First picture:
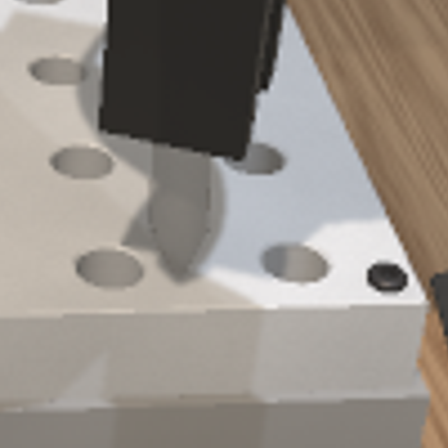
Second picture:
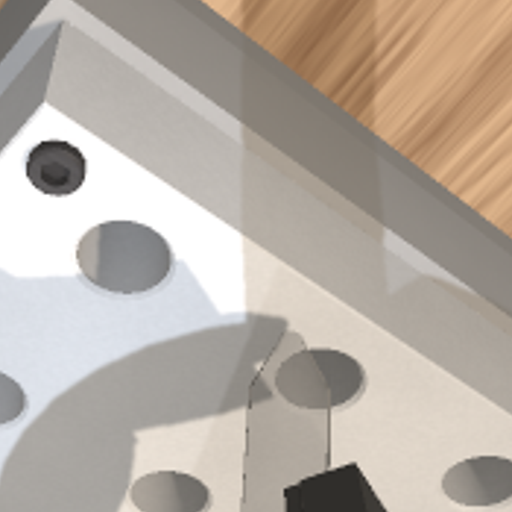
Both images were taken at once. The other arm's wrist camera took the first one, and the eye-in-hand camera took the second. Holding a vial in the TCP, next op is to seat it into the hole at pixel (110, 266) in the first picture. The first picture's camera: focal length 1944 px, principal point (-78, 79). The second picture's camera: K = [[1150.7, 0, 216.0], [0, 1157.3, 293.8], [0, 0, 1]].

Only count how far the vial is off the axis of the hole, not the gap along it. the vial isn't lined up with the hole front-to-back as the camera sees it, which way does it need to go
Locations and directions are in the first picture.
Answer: back, away from the camera
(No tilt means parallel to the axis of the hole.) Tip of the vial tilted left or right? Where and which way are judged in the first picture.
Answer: Right
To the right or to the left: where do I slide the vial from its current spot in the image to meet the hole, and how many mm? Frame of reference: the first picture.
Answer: To the left, 11.1 mm
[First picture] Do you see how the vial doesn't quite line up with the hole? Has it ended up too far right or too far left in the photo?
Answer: It's ended up too far right.
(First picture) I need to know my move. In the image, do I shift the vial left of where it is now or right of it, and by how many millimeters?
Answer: Left of it, 11.1 mm
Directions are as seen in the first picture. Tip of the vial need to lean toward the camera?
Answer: No
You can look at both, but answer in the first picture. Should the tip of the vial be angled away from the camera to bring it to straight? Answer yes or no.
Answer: yes
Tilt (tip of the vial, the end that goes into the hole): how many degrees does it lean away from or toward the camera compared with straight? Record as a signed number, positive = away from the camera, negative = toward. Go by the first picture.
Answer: -6.5°
